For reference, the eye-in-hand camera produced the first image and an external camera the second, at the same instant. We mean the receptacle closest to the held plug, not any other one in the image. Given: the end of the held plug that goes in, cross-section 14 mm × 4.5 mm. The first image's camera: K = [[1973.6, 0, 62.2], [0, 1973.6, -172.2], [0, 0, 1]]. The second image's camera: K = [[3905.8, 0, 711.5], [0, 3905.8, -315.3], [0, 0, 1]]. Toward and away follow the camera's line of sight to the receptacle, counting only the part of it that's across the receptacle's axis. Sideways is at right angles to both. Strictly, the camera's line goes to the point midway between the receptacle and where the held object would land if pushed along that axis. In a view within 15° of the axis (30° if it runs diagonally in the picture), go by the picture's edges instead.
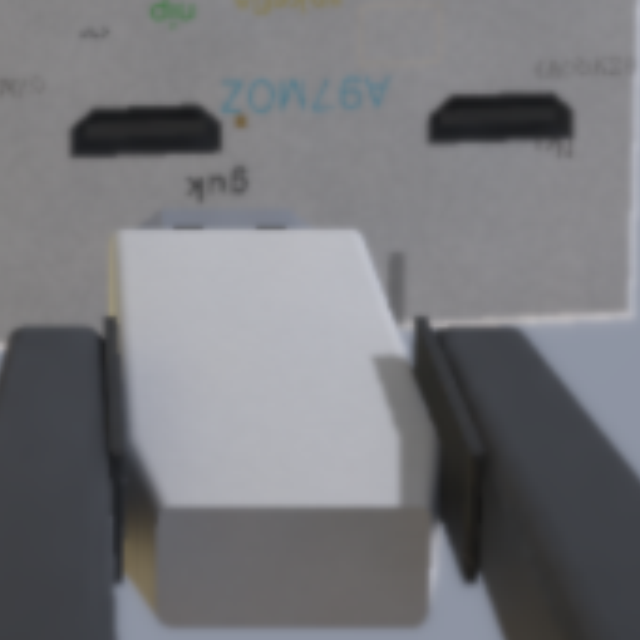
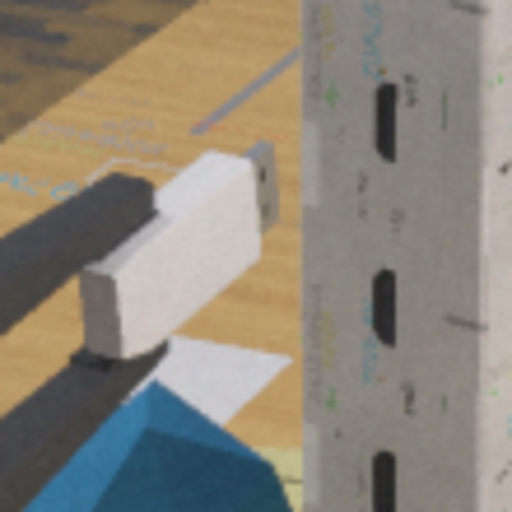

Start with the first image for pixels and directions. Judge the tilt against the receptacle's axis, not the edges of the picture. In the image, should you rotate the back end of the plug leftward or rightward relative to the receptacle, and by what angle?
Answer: Rightward, 7°
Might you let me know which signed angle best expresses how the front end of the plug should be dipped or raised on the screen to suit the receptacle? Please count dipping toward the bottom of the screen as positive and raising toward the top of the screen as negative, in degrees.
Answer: +4°
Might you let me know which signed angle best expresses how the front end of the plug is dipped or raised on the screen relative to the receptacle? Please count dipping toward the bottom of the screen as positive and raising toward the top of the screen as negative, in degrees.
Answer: -4°
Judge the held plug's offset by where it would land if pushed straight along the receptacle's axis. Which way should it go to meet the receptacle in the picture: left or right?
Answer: Left
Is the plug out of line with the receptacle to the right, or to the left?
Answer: right
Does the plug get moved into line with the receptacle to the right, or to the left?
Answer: left
